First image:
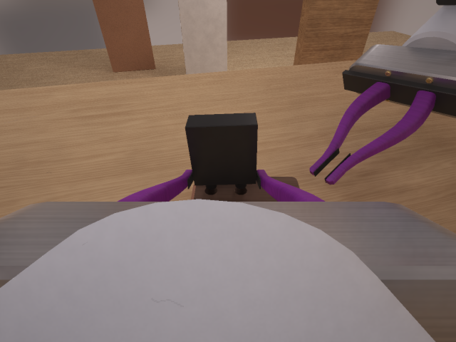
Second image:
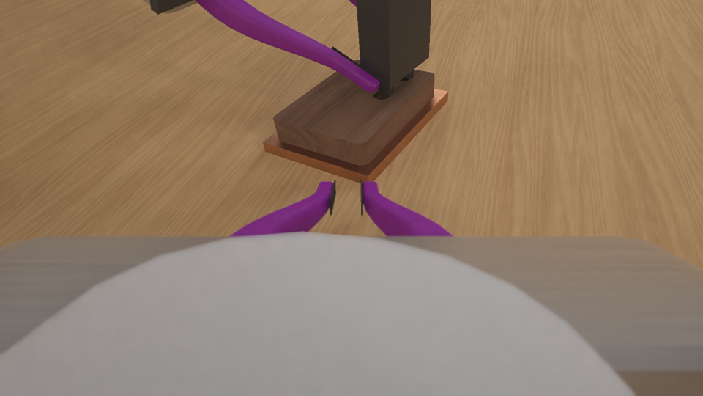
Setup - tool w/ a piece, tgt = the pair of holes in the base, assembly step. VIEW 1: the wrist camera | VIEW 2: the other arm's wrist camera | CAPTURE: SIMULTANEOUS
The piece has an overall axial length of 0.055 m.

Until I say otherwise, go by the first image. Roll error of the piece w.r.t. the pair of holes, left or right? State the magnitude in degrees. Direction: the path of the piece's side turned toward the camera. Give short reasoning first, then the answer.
Across its tip, its midline runs from (206, 186) to (246, 185)
Matched to the pair of holes, that would run from (206, 186) to (246, 185)
So it's rolled about 0°
Answer: 0°
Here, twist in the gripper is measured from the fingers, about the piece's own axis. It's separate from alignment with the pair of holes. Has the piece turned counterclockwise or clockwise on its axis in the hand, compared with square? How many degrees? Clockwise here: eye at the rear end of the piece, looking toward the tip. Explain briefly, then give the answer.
Across its tip, its midline runs from (206, 186) to (246, 185)
Square in the fingers, that would run from (206, 186) to (246, 185)
So it's rolled about 0°
Answer: 0°
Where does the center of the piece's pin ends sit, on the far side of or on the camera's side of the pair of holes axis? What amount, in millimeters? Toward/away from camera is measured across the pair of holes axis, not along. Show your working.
The first image: tip at (226, 186), pair of holes at (225, 190)
The second image: tip at (396, 84), pair of holes at (392, 86)
Let g be the gap along the axis, d the offset away from the first image's camera, and s the offset to the right in the first image
s ≈ 0.2 mm
In the first image it looks 3.3 mm out along the axis: 0.73 g + 0.69 d = 3.3
In the second image it looks 0.8 mm out along the axis: 0.89 g - 0.22 d - 0.39 s = 0.8
Solving: g = 1.7 mm, d = 3.0 mm
Answer: 3.0 mm to the far side
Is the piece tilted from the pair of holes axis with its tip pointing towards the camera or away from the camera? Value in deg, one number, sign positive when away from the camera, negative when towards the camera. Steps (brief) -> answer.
Tip at (226, 186)
50 mm back along its center line: (222, 127)
If it were straight, that would be at (225, 127)
The difference has a component of 1.0 px away from the camera
At about 0.77 px/mm, that's 1.0 / 0.77 = 1.3 mm
Its rear end leans asin(1.3 / 50) = 1° that way, so its tip points towards the camera
Answer: -1
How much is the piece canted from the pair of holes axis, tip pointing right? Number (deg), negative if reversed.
+2
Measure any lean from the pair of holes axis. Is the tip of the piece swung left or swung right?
It's swung right.
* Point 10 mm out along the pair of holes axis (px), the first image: (225, 180)
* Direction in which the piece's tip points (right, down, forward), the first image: [0.04, 0.78, 0.62]
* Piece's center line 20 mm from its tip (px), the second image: (396, 48)
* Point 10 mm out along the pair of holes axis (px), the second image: (391, 69)
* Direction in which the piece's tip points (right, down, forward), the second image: [0.06, 0.78, 0.63]
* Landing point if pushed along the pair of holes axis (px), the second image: (396, 87)
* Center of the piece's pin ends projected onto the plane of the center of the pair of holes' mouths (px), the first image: (226, 187)
